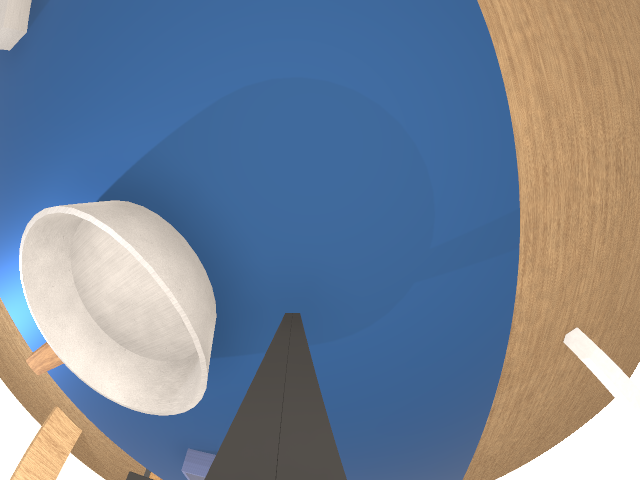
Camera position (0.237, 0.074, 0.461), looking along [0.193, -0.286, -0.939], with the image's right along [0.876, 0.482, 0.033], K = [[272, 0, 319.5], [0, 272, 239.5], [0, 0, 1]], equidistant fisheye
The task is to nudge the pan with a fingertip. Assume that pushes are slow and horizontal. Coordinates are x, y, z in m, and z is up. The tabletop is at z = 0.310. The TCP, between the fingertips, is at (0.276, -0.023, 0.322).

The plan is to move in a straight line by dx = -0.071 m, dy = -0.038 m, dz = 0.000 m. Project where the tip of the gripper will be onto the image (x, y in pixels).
(177, 312)

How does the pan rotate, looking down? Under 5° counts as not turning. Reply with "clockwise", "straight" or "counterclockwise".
straight

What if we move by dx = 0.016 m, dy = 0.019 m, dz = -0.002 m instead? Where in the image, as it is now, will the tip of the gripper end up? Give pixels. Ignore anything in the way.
(329, 304)
